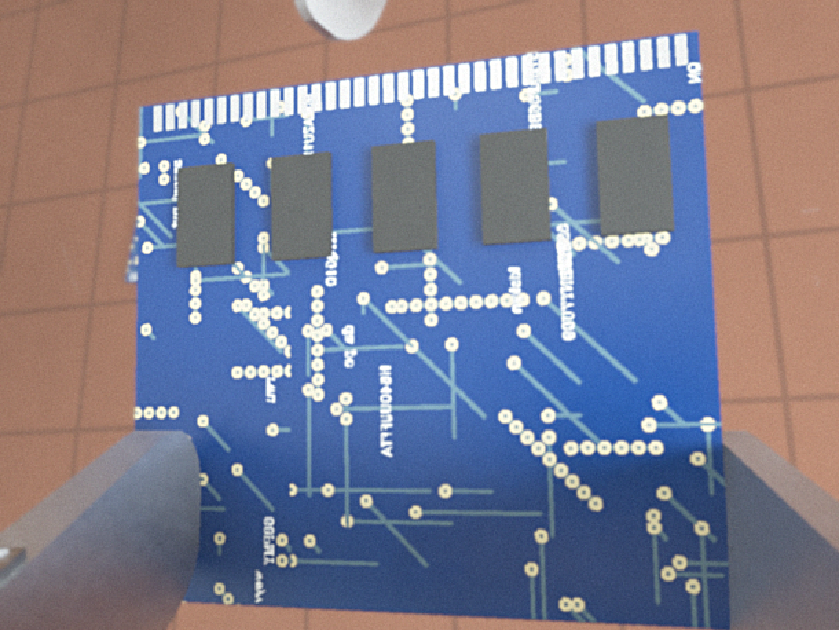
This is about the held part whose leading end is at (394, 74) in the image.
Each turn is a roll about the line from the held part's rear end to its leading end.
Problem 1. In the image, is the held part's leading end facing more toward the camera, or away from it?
away

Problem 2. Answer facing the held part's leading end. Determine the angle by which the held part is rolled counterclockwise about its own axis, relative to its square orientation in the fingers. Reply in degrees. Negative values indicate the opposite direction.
-14

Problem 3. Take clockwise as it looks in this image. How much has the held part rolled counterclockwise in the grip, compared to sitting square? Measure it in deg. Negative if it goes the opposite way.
14
